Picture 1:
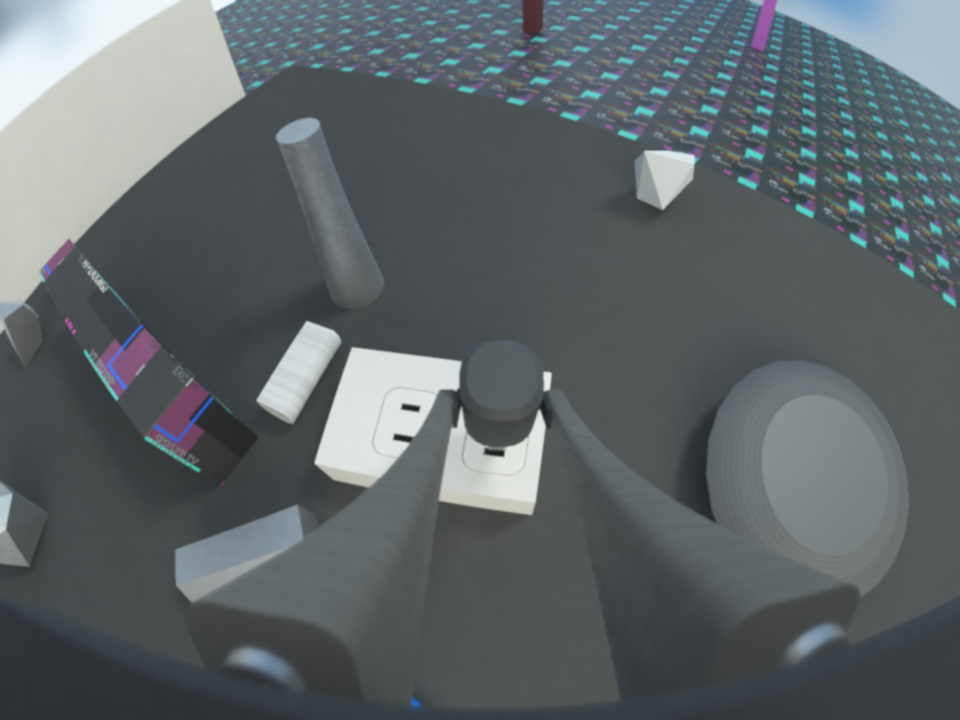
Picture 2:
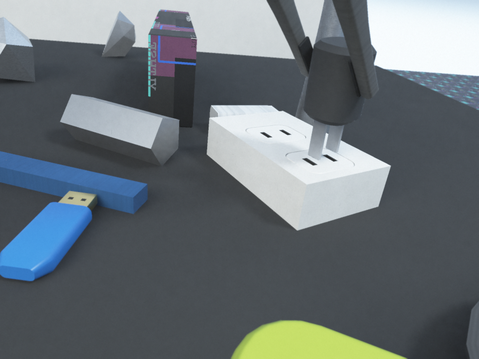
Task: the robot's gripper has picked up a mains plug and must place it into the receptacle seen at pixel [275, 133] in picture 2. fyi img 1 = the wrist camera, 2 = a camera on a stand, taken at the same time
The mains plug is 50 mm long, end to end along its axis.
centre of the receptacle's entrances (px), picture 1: (406, 422)
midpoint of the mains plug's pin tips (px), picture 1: (497, 431)
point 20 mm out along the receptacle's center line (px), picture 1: (395, 400)
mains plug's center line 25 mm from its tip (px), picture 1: (499, 407)
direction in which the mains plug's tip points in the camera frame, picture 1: [0.00, 0.44, 0.90]
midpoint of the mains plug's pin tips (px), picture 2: (322, 154)
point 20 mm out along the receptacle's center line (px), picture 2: (281, 96)
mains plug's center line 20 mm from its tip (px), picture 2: (331, 113)
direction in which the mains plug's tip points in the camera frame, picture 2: [-0.07, 0.85, 0.52]
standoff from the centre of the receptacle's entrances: 3 mm
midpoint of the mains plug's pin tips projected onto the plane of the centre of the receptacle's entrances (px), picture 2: (321, 159)
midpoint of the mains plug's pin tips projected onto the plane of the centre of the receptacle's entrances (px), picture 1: (497, 433)

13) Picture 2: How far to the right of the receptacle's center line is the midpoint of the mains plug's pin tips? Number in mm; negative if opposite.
24

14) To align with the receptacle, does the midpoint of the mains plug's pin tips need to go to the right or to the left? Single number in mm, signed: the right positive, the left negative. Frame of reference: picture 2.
-24

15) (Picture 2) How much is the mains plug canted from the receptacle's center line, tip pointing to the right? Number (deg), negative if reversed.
1

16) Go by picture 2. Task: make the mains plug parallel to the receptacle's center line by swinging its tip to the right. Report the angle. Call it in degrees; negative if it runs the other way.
-1

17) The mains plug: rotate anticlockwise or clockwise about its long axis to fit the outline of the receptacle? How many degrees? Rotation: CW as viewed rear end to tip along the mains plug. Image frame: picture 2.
9° clockwise

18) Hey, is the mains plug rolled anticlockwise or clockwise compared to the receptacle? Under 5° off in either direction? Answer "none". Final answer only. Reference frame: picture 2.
anticlockwise

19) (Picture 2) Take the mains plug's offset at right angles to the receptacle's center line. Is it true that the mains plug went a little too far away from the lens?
No

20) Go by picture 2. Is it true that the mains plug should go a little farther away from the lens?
Yes

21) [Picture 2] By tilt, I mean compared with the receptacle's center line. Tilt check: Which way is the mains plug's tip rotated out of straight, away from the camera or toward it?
The tip is rotated 5° away from the camera.

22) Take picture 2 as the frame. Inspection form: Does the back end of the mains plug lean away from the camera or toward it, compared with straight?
The back end leans 5° toward the camera.

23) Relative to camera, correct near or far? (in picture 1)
Far
